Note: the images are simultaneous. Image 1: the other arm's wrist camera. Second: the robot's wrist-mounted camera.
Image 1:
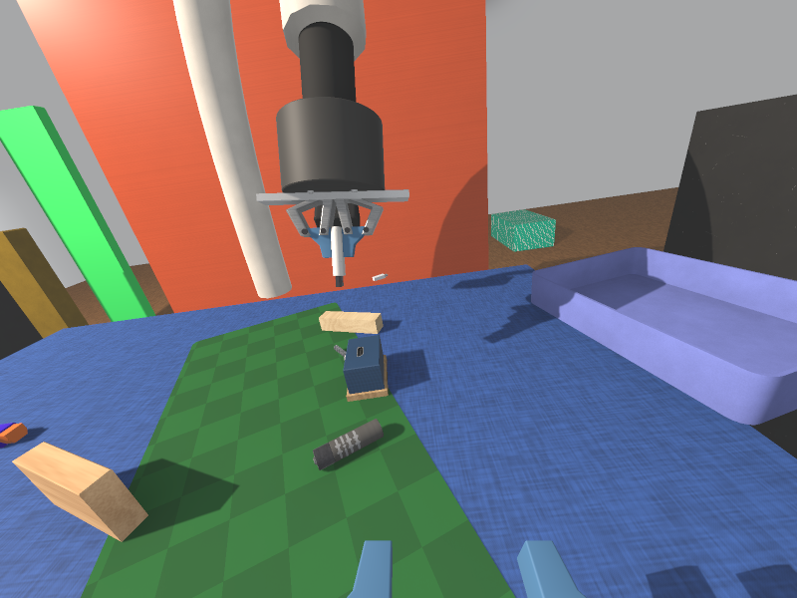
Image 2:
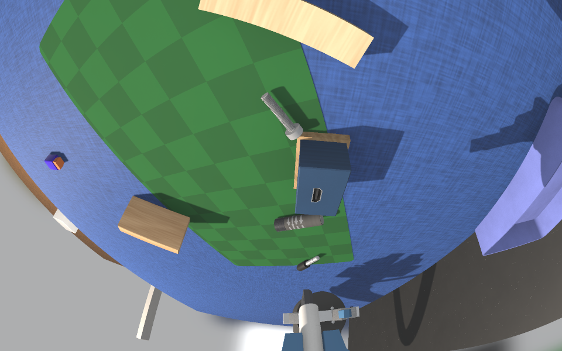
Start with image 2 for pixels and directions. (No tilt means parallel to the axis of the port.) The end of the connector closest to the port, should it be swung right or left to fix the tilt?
It should be swung right.
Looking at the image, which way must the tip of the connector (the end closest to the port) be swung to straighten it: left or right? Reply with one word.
right
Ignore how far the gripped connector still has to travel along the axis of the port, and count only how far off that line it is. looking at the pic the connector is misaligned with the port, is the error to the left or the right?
to the left
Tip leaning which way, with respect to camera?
Away from the camera.
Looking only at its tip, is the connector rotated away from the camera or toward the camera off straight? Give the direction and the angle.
Away from the camera, 17°
